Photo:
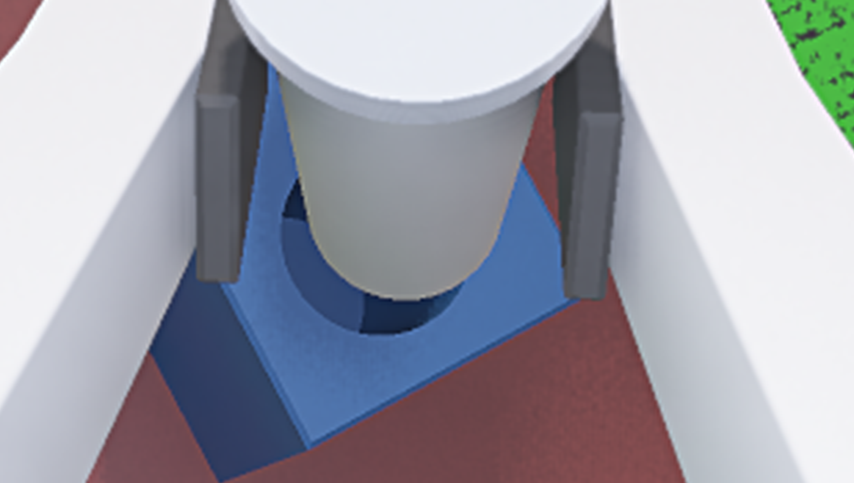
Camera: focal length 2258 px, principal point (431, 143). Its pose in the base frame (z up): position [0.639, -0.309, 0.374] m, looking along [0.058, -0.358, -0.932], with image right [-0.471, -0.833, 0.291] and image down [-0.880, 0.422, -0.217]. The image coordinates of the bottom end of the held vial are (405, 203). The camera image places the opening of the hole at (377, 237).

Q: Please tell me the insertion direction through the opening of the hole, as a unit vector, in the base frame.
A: [0.00, 0.00, -1.00]

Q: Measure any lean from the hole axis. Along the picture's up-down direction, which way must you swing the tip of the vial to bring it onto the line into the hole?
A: Downward

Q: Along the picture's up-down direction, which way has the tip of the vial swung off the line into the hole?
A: Upward

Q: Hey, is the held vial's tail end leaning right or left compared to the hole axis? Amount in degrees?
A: Left, 16°

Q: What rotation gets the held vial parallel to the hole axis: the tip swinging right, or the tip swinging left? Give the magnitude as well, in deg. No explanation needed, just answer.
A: Left, 16°

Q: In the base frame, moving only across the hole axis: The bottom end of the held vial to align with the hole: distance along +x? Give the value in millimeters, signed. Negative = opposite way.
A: -0.8

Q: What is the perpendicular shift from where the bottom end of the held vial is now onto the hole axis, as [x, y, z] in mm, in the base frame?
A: [-0.8, -3.4, 0.0]

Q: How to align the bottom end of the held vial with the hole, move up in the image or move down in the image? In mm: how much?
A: Up, 0.9 mm
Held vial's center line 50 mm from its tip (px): (410, 88)
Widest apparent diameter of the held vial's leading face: 176 px
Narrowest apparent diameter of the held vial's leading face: 172 px
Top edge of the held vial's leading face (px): (405, 117)
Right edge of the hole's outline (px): (472, 242)
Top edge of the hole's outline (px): (378, 140)
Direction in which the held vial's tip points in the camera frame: [-0.02, 0.19, 0.98]
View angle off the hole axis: 19°
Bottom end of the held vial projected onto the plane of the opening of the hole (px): (346, 244)
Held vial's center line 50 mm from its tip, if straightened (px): (597, 72)
